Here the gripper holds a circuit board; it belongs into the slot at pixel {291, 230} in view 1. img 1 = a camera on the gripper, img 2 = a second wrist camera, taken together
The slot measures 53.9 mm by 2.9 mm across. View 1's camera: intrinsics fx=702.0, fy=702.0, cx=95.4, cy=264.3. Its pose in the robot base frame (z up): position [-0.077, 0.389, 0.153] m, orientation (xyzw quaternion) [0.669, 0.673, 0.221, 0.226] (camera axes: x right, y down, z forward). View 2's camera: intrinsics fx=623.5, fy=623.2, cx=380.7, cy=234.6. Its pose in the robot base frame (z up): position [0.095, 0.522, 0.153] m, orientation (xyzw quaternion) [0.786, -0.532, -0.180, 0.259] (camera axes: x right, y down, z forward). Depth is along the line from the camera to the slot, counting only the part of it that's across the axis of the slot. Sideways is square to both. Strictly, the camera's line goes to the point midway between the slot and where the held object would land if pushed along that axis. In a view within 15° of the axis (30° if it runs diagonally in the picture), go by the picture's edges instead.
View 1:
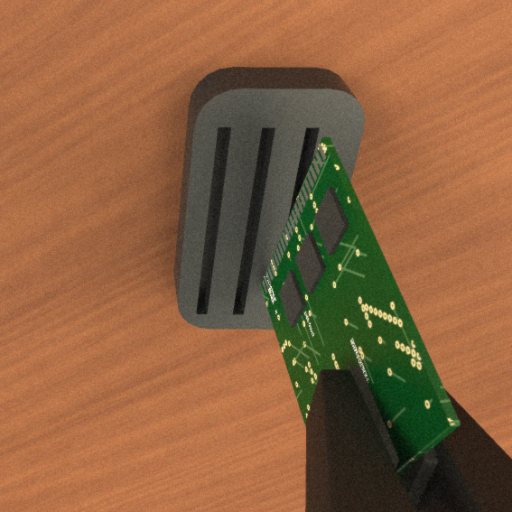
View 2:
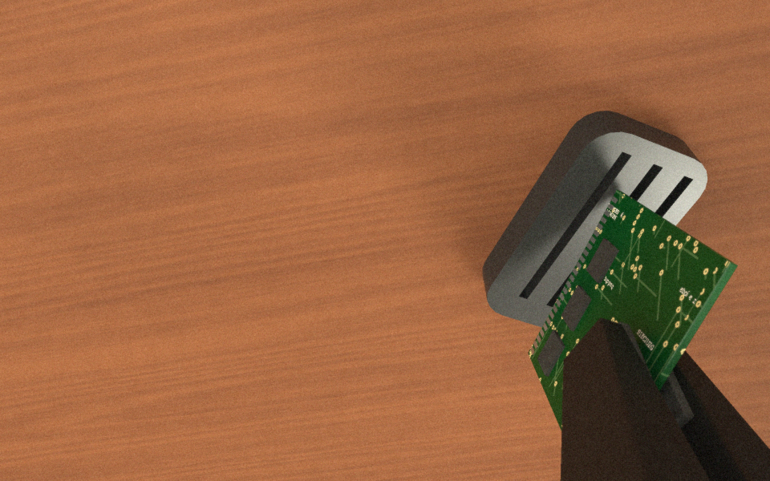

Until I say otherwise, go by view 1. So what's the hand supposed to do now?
Tilt the circuit board's tail end 20° towards the camera, pivoting on its leading end. Shift the circuit board 8.9 mm away from the camera. Then guide it straight in.
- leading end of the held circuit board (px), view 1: [290, 221]
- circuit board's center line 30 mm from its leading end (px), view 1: [333, 337]
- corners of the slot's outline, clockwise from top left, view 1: [306, 127], [319, 127], [280, 314], [269, 314]
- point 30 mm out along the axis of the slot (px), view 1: [323, 311]
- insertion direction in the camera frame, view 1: [0.01, -0.60, 0.80]
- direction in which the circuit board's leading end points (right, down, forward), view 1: [-0.14, -0.81, 0.56]
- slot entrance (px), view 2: [570, 231]
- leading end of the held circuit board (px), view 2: [572, 275]
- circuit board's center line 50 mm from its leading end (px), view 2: [639, 361]
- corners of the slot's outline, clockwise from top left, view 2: [622, 151], [631, 155], [527, 299], [518, 296]
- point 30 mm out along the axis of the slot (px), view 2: [599, 305]
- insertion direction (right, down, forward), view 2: [0.01, -0.60, 0.80]
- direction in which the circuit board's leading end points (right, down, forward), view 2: [0.03, -0.29, 0.96]
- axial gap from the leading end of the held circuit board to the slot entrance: 8.4 mm
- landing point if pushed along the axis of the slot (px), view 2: [566, 256]
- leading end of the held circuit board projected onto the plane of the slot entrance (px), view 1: [282, 201]
